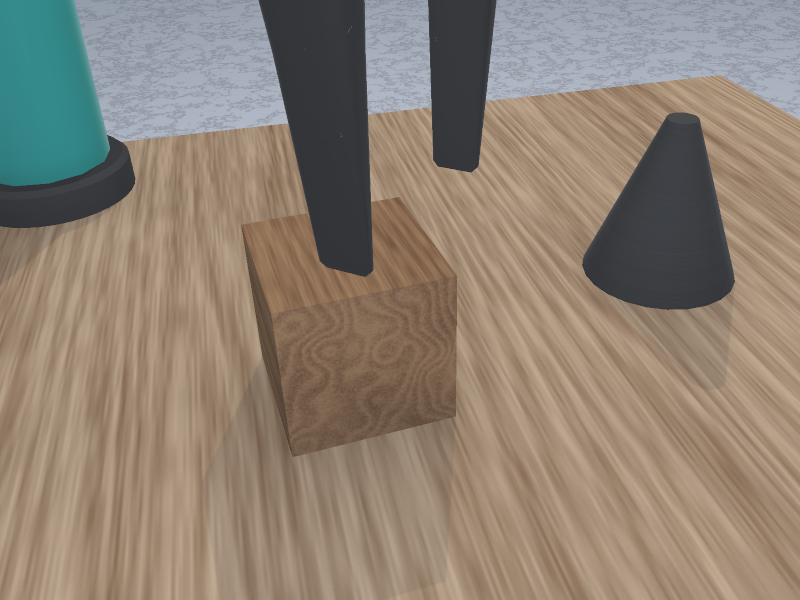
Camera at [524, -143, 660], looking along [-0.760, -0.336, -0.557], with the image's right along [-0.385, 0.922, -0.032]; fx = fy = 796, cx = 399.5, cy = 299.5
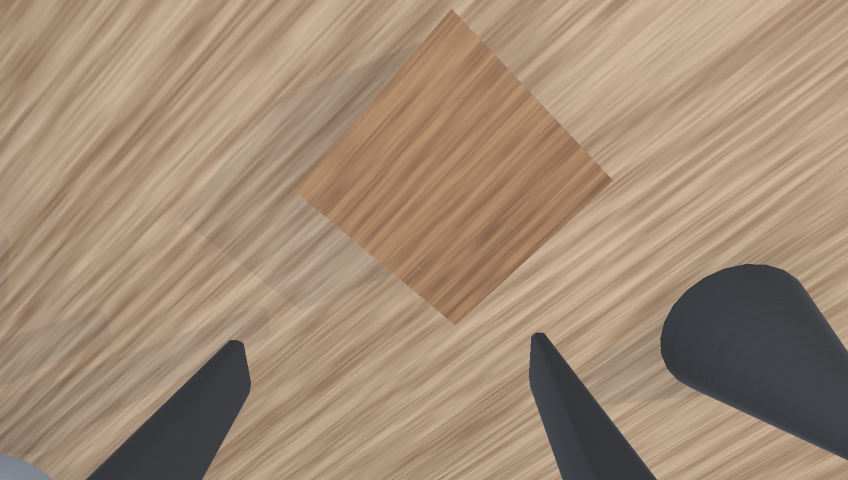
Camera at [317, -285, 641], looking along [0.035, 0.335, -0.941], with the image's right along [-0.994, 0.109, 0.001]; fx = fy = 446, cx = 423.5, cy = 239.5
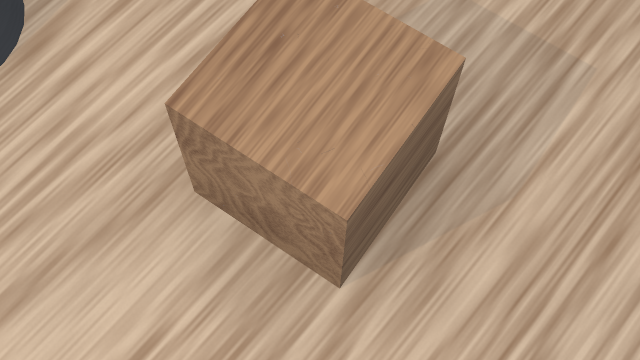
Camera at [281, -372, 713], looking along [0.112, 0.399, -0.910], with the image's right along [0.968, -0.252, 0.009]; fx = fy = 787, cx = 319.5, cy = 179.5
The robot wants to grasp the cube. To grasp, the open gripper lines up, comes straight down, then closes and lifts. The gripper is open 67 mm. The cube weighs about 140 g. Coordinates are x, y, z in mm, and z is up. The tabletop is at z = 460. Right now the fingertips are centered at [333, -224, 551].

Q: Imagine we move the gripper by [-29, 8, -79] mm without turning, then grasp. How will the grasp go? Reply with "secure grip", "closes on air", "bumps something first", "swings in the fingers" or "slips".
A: slips

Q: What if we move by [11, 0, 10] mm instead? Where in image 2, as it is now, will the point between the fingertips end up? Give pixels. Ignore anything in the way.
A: [334, 393]

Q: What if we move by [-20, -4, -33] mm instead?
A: [458, 280]

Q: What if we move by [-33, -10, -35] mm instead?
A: [501, 252]

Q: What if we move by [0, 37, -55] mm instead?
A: [412, 357]
